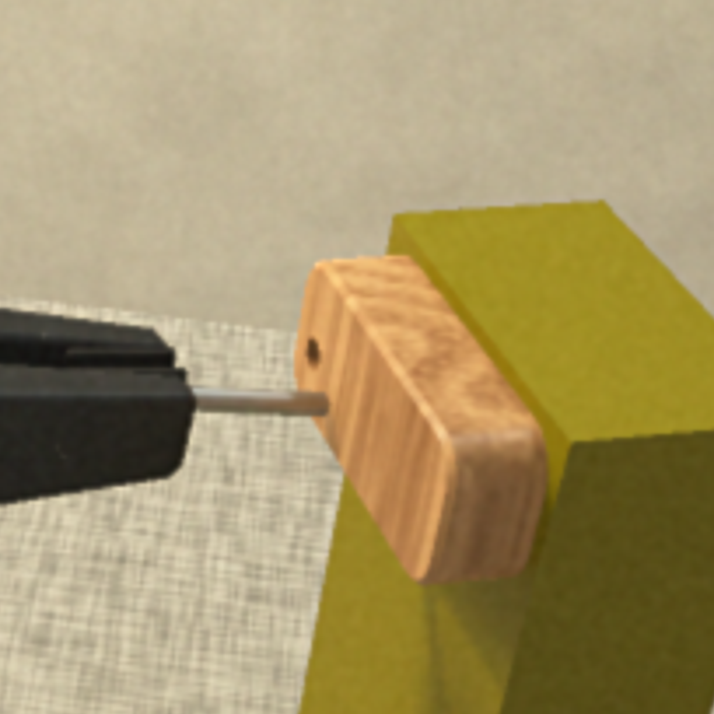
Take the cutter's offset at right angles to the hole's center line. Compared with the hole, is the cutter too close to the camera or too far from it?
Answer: Too close
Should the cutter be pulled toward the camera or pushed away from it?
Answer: pushed
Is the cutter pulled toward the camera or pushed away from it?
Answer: pulled
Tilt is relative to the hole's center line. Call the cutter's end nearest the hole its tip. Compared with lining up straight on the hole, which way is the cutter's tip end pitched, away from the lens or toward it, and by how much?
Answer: Away from the lens, 8°
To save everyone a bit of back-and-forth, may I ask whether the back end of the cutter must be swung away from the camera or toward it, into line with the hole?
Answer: Away
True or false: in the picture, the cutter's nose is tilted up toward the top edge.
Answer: False
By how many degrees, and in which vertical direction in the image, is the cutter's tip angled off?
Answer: 7° down
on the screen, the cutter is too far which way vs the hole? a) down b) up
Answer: a
